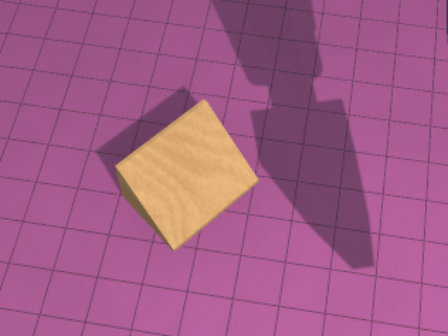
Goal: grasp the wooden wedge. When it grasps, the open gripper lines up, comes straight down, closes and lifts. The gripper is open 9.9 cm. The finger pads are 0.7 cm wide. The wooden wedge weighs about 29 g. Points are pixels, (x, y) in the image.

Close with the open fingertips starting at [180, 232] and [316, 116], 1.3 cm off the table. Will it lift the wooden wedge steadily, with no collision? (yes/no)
no
